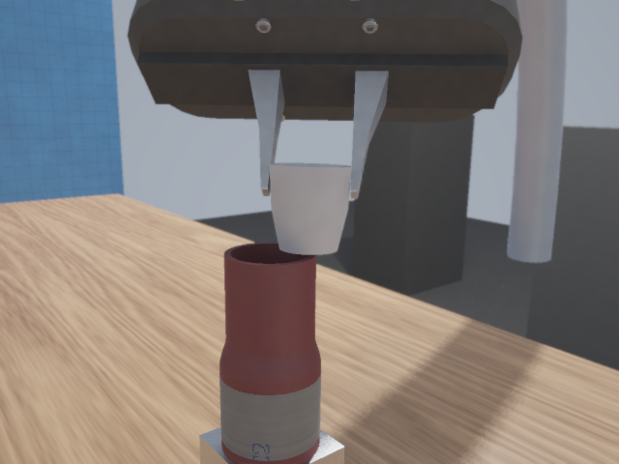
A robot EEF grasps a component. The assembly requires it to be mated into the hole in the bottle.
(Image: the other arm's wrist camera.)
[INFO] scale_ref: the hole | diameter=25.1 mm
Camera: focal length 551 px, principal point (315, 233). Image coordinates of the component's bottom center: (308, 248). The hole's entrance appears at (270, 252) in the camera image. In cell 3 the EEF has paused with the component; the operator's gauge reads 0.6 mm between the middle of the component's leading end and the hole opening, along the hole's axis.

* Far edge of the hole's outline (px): (271, 243)
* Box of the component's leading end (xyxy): [279, 243, 337, 254]
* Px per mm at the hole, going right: 3.2
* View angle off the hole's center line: 75 degrees
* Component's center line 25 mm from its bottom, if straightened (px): (309, 170)
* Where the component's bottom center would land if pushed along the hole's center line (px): (308, 250)
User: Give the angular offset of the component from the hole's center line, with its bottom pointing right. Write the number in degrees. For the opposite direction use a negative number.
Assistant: -1
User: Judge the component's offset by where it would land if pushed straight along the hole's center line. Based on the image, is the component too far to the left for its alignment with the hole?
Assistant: No
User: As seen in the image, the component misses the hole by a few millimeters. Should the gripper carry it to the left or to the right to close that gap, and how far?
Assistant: To the left, 12 mm
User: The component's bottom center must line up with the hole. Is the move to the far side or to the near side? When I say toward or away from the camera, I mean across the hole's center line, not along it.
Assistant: Near side
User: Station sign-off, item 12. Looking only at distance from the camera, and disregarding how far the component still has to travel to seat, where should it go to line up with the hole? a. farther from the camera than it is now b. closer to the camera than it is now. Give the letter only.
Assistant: b
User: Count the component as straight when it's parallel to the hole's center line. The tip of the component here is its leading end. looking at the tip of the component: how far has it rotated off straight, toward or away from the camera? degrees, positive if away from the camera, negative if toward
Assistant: -3°
